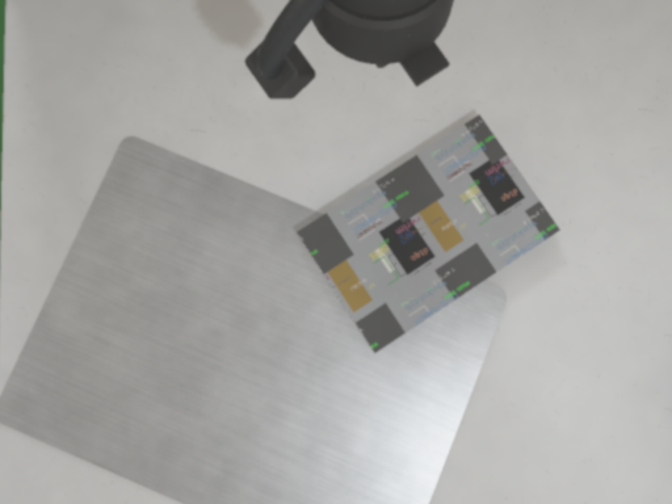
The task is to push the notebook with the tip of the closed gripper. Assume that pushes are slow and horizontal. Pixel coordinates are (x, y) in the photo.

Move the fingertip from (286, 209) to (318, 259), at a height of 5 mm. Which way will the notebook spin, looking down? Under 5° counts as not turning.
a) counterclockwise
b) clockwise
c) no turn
a
